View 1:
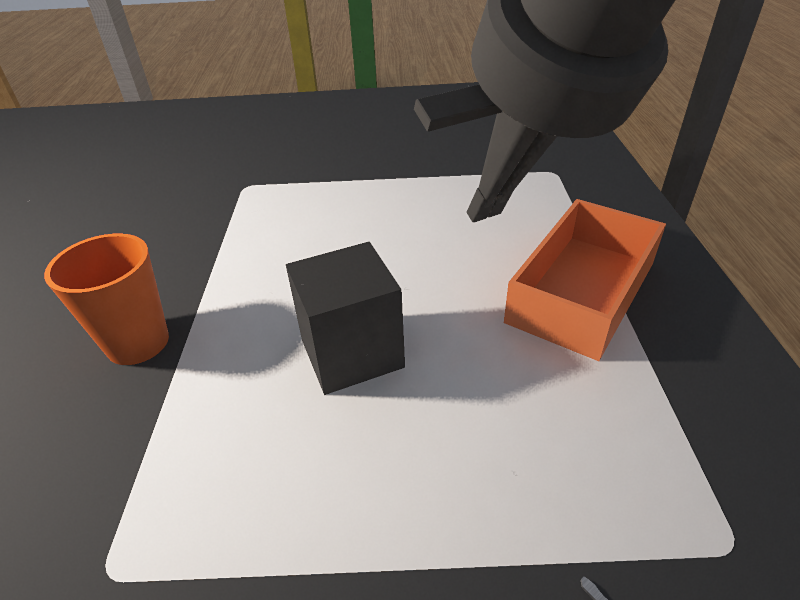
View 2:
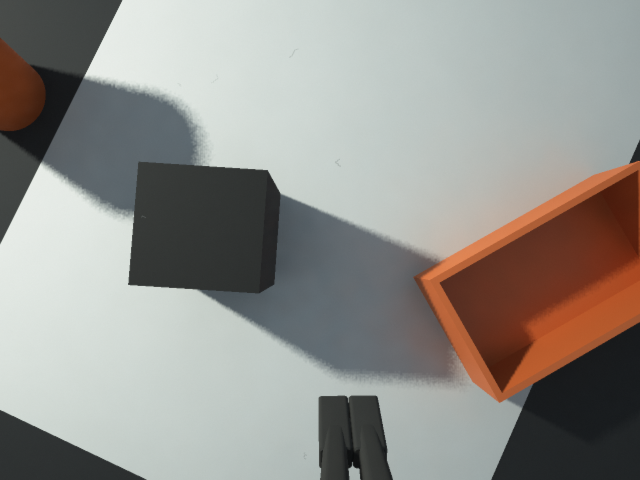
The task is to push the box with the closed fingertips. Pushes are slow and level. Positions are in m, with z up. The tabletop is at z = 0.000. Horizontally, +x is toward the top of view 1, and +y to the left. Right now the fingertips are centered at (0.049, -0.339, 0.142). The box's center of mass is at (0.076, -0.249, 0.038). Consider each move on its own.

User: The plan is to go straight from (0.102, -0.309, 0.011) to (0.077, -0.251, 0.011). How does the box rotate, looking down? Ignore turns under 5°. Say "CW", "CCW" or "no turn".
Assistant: no turn

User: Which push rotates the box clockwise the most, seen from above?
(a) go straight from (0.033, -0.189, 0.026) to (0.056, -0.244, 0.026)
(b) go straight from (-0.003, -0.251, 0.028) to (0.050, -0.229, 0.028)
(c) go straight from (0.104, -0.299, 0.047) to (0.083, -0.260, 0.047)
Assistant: (b)

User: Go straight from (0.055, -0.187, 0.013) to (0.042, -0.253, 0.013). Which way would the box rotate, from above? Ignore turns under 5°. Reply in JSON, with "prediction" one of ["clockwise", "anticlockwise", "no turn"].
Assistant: {"prediction": "anticlockwise"}
